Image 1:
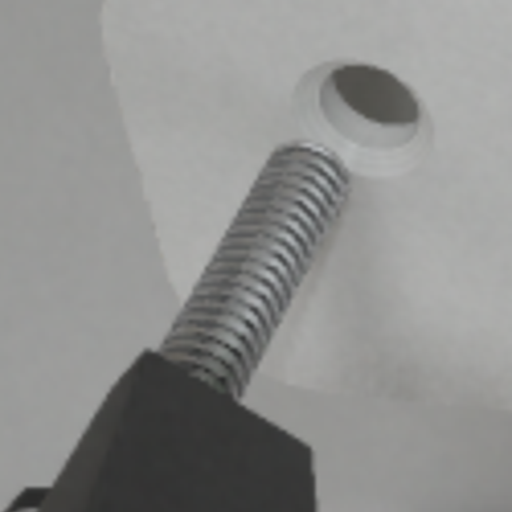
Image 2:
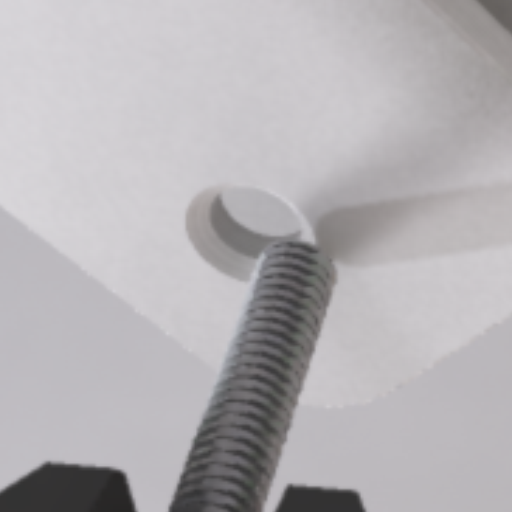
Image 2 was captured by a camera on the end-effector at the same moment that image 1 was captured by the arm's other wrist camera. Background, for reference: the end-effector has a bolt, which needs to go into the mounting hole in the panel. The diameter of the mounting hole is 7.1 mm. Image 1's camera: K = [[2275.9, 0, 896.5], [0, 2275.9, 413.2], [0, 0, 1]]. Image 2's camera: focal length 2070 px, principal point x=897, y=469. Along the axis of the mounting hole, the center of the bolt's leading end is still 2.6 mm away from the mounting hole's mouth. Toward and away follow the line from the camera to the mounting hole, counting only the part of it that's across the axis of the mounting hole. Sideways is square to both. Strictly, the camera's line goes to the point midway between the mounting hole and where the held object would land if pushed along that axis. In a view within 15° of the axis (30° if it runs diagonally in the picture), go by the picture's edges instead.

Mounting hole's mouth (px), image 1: x=363, y=120
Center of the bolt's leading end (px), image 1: x=311, y=171
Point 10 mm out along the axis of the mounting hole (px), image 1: x=316, y=210
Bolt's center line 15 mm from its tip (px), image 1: x=230, y=317
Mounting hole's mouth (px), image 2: x=250, y=235
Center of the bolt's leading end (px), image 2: x=298, y=267
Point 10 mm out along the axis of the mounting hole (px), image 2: x=213, y=319
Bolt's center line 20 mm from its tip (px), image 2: x=236, y=449
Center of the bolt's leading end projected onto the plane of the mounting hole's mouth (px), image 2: x=307, y=245
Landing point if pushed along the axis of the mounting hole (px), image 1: x=323, y=149

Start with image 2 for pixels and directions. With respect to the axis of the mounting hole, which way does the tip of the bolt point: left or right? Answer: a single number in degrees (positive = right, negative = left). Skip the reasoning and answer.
-2

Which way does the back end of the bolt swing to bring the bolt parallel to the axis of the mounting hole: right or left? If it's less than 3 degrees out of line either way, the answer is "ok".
ok

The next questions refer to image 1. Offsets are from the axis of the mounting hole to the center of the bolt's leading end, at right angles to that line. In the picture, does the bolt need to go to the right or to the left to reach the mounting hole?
It needs to go to the right.
